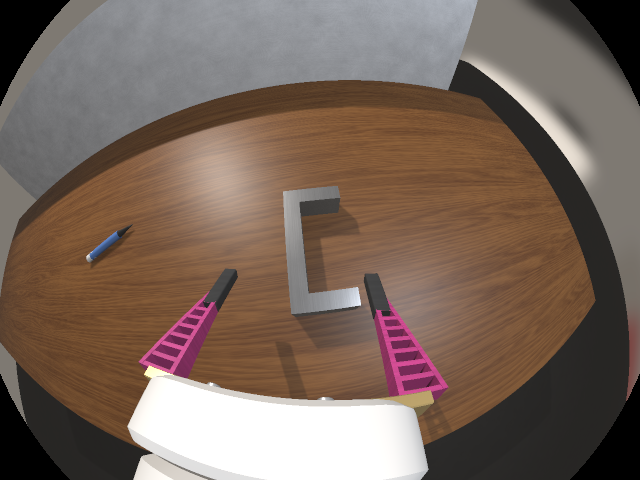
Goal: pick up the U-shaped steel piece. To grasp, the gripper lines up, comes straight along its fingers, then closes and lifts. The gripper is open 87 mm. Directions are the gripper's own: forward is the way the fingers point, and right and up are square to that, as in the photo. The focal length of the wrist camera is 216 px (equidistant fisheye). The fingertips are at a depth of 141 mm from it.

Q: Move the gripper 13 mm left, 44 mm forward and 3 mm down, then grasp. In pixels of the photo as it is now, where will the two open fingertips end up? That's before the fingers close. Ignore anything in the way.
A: (241, 248) and (339, 251)

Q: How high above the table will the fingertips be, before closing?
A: 14 mm

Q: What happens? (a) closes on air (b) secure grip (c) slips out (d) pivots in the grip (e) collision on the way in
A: b

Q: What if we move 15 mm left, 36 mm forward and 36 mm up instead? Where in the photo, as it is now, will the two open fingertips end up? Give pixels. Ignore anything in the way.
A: (230, 208) and (341, 208)

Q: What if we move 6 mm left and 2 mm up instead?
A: (229, 270) and (355, 274)
